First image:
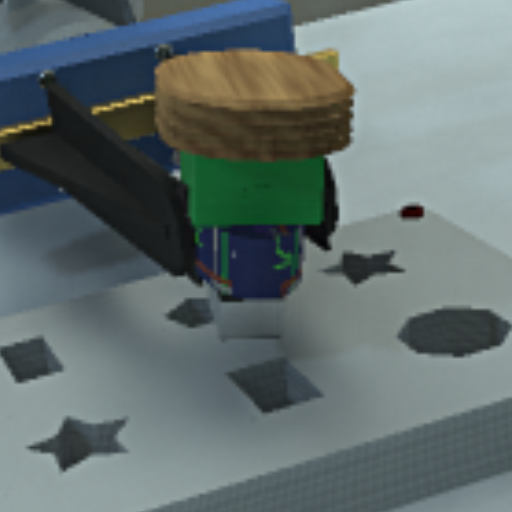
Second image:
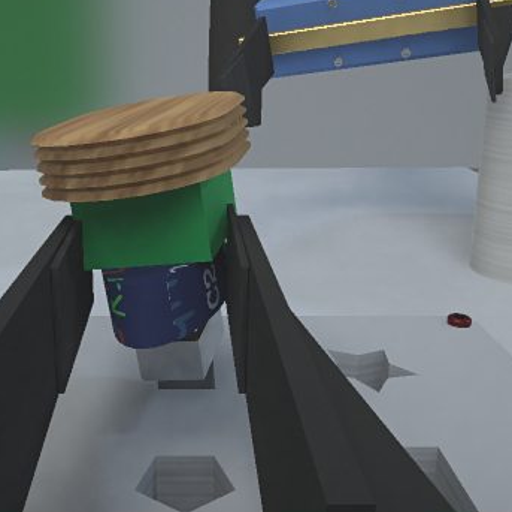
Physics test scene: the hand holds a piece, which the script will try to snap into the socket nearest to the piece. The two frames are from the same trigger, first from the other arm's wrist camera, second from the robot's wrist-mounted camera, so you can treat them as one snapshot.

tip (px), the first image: [244, 321]
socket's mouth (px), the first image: [274, 384]
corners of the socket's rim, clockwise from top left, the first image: [226, 373], [283, 356], [325, 395], [264, 414]
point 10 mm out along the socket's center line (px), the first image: [269, 343]
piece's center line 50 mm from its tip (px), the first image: [251, 95]
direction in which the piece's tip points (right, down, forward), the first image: [0.00, 0.90, 0.43]
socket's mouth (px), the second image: [184, 367]
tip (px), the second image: [185, 357]
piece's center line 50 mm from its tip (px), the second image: [146, 133]
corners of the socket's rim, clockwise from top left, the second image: [158, 348], [211, 348], [215, 389], [154, 389]
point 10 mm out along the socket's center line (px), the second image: [184, 329]
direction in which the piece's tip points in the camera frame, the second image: [0.16, 0.95, 0.25]
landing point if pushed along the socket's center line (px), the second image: [185, 396]
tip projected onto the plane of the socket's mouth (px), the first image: [248, 359]
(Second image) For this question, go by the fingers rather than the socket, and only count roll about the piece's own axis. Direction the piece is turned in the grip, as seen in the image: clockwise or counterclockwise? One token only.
clockwise
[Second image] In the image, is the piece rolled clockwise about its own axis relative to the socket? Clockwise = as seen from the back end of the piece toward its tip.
yes
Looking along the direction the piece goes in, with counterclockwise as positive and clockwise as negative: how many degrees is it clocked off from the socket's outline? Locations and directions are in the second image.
-14.2°
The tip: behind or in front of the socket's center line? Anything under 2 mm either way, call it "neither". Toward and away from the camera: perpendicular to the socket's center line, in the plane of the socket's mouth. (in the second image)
in front
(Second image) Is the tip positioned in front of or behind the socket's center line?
in front
